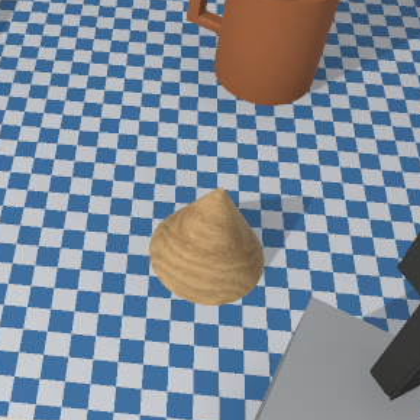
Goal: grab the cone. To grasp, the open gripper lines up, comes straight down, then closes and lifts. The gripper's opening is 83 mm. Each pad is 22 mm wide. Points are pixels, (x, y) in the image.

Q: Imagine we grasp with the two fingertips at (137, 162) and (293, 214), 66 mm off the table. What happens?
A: The fingers miss it, and close on air.
